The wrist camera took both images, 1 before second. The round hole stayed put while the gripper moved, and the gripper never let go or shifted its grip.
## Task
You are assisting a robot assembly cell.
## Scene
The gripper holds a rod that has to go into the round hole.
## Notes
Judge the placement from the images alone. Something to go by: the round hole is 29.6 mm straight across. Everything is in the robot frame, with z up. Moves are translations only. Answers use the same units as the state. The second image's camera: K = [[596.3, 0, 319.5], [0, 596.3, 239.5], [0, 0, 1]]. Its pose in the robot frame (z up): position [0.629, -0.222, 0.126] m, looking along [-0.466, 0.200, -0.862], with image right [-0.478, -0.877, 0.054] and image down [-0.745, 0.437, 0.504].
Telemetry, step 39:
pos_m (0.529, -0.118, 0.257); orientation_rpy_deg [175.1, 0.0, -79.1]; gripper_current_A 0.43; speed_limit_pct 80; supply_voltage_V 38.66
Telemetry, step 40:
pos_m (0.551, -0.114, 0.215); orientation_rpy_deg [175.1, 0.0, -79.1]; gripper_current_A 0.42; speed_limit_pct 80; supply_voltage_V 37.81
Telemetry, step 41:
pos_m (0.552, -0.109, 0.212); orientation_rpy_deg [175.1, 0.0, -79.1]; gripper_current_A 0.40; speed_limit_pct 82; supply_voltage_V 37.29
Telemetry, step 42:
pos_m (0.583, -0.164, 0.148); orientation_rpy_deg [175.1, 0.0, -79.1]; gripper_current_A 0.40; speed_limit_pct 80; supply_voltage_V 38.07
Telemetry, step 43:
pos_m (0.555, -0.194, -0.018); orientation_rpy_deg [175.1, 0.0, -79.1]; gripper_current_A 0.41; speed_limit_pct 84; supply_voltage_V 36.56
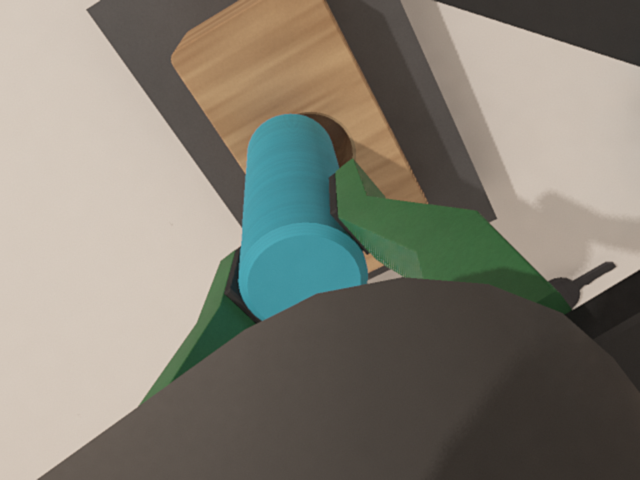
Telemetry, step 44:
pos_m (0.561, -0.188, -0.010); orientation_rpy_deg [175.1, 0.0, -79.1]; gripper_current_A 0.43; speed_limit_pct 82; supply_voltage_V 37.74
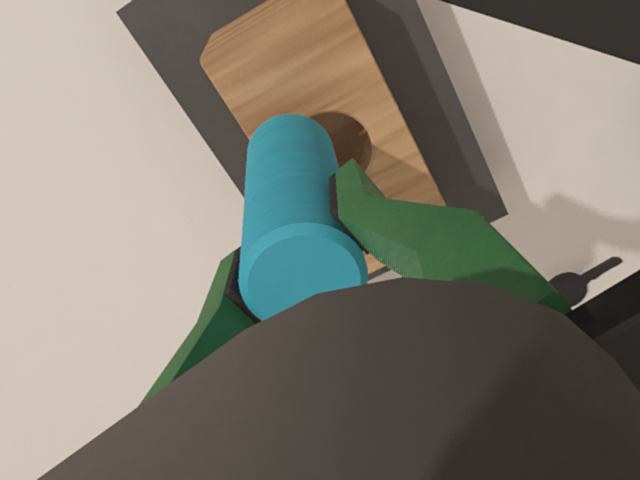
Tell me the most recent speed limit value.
82%
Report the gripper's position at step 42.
(0.583, -0.164, 0.148)
